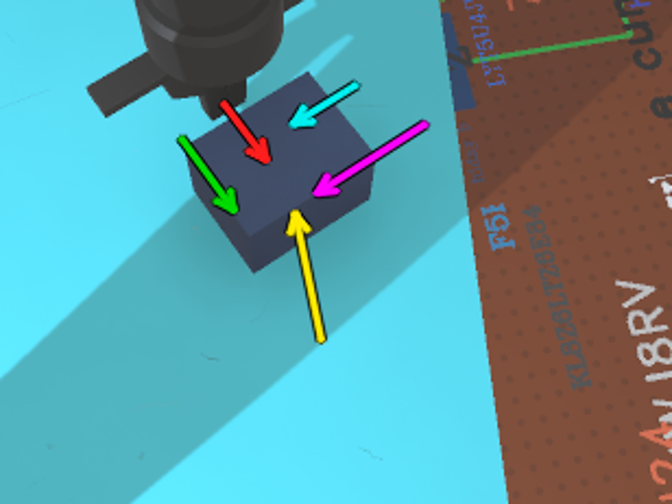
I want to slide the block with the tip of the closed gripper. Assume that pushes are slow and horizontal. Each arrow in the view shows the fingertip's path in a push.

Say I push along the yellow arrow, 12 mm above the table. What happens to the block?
It slides along with almost no turn.
